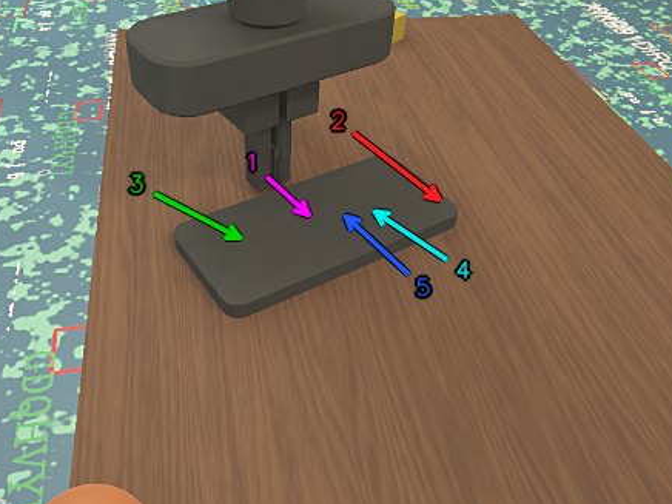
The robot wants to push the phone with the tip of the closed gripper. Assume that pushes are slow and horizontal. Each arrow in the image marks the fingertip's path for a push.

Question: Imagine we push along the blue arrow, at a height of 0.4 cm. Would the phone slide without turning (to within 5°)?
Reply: No
